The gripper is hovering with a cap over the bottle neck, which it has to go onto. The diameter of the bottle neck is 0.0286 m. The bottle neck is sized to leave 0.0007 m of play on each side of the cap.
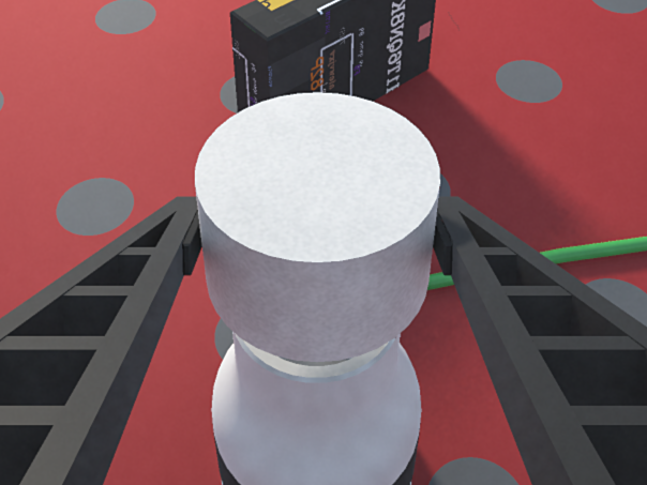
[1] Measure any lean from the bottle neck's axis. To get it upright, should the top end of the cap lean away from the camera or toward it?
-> toward
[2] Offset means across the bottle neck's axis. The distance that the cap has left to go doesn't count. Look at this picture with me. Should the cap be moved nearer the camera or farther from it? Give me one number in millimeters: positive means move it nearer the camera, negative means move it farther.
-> -3 mm
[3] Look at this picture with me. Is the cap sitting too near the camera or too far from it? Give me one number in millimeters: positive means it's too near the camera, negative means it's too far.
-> +3 mm
